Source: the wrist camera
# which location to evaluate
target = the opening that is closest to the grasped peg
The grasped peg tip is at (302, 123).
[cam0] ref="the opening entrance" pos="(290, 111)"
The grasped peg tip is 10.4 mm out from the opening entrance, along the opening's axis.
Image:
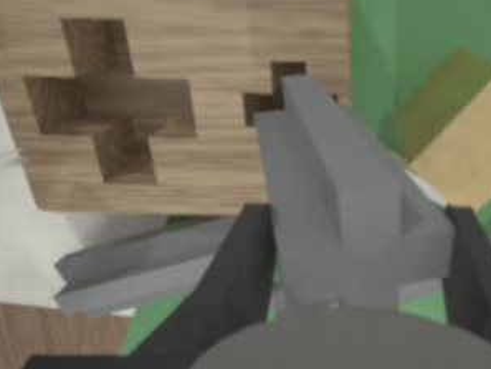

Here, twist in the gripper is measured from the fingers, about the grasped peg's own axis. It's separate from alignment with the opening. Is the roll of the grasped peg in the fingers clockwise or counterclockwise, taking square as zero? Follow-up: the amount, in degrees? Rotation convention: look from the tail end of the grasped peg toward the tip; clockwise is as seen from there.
counterclockwise, 3°
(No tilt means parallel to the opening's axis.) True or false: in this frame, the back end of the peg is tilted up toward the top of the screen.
False
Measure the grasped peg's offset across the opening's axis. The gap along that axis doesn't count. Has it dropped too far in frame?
Yes
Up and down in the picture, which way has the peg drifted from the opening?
Down
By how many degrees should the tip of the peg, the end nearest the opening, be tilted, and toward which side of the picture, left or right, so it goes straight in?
15° to the right
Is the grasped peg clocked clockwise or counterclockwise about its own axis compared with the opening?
counterclockwise
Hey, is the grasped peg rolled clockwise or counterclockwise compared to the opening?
counterclockwise
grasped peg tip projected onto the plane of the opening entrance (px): (305, 118)
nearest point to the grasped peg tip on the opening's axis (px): (287, 116)
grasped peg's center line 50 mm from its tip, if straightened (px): (285, 157)
